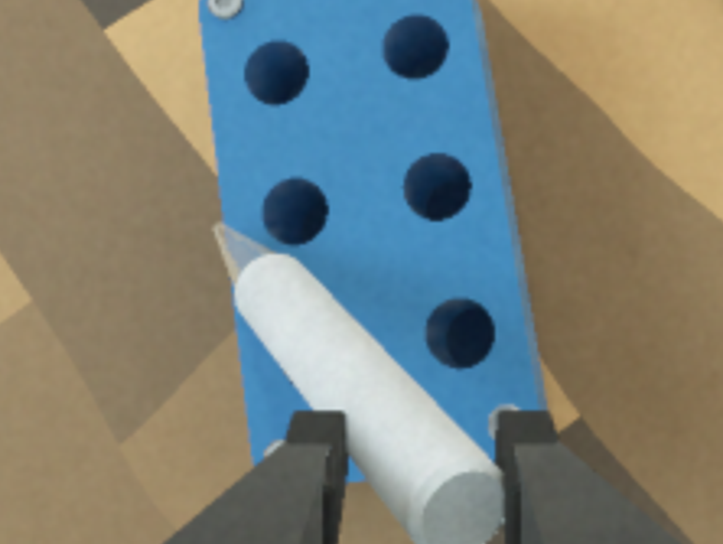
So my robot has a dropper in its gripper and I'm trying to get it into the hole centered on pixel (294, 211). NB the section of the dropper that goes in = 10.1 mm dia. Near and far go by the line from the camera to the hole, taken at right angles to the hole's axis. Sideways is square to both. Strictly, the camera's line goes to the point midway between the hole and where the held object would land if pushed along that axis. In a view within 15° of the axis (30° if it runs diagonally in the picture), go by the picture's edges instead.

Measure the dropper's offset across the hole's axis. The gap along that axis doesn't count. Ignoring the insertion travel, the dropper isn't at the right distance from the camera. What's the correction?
Bring it closer to the camera.
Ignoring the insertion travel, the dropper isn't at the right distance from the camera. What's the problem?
It's too far from the camera.
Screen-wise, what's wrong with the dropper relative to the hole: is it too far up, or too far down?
It's too far down on the screen.
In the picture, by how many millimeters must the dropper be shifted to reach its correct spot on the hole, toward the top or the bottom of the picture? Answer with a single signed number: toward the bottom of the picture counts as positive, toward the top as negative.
-8 mm
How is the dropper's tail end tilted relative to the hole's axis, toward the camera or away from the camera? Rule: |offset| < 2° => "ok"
toward
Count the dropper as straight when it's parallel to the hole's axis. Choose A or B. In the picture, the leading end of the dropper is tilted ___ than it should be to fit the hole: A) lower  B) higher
B
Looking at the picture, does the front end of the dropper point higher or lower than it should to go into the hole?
higher
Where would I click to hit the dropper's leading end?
[219, 228]
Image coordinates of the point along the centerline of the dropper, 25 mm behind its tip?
[260, 276]
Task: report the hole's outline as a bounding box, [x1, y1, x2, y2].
[261, 177, 328, 245]
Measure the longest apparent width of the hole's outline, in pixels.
69
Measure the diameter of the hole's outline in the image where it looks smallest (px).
65
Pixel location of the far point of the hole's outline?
[265, 197]
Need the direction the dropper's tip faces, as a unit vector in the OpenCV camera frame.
[-0.40, -0.25, 0.88]
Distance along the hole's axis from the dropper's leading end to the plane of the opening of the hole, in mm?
3 mm
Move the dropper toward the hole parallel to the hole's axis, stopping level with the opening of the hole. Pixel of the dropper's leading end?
[224, 230]
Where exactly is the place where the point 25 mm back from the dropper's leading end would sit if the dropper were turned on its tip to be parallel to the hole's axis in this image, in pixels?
[170, 208]
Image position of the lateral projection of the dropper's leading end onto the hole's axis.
[291, 209]
